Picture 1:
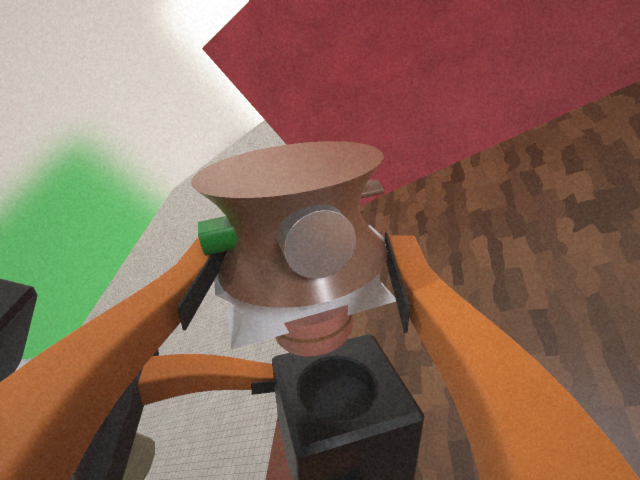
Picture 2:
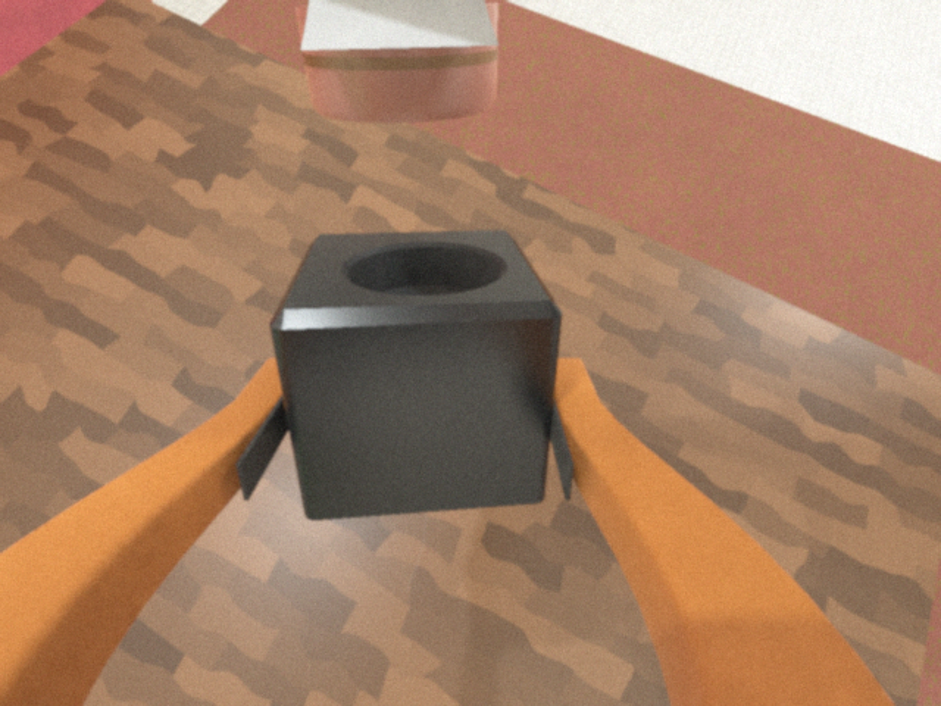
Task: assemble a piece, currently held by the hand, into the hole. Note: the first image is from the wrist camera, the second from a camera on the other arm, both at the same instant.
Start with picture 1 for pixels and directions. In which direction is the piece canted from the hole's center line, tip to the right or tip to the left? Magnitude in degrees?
Right, 6°

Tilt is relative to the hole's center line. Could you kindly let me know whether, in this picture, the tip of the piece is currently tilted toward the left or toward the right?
The tip is tilted toward the right.

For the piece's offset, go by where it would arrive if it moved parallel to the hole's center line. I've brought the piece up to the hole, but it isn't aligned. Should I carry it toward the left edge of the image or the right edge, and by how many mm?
The right edge, 7 mm

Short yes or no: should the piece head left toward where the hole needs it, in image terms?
No
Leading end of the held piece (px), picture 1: [314, 328]
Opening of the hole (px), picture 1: [337, 385]
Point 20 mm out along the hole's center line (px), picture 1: [337, 339]
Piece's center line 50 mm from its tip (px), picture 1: [288, 169]
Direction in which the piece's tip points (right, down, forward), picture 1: [0.12, 0.89, 0.44]
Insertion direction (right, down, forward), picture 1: [0.02, 0.89, 0.45]
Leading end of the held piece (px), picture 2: [405, 106]
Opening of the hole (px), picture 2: [425, 265]
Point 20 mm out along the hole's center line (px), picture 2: [421, 136]
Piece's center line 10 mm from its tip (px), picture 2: [399, 18]
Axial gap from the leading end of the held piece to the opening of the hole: 24 mm
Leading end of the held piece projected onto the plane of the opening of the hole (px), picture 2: [413, 279]
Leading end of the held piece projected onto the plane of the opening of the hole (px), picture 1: [316, 385]
